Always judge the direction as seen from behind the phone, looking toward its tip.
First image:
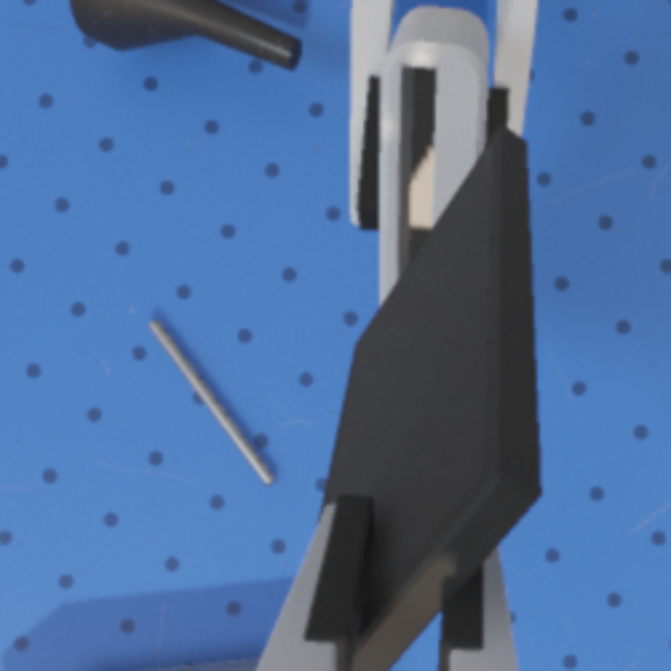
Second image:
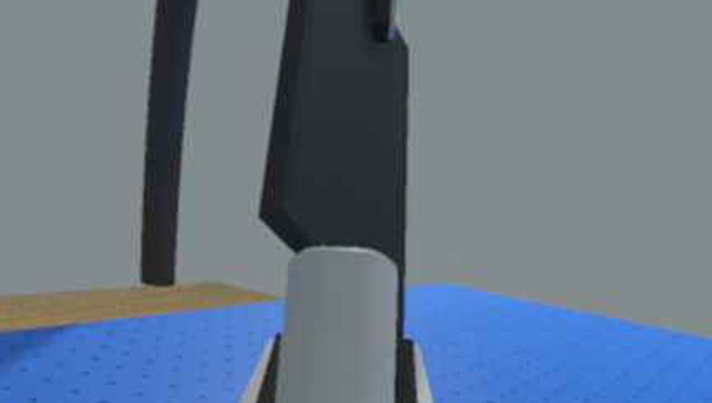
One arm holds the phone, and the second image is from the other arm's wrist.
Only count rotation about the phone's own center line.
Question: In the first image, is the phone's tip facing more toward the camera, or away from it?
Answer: Away
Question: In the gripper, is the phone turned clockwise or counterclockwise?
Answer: Clockwise
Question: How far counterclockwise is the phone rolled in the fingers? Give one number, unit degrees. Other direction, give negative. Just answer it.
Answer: -30.2
